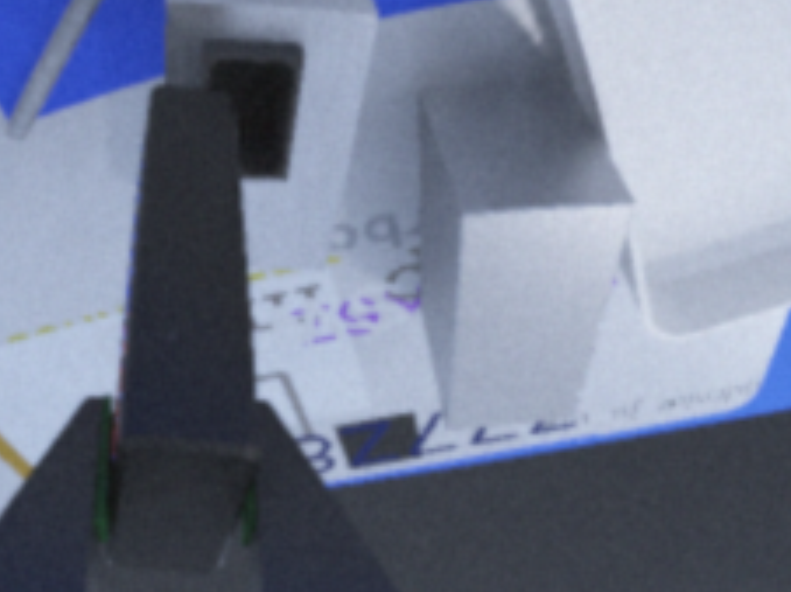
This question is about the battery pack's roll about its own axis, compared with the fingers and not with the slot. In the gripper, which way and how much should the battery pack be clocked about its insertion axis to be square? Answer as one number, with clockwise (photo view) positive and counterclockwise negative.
-7.2°
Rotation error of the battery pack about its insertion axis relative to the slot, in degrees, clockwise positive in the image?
+7.2
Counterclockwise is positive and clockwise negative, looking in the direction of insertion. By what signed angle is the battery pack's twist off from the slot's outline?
-7.2°
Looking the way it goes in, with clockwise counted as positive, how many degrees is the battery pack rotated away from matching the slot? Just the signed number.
+7.2
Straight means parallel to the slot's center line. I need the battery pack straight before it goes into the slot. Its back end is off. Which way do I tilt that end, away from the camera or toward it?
Away from the camera.
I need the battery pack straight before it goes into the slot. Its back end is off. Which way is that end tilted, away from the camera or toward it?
Toward the camera.
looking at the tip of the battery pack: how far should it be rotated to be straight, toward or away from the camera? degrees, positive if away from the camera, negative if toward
-6.0°
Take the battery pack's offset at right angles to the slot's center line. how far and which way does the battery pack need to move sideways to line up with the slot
13.6 mm right
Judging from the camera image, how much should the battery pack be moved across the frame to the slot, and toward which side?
13.6 mm toward the right
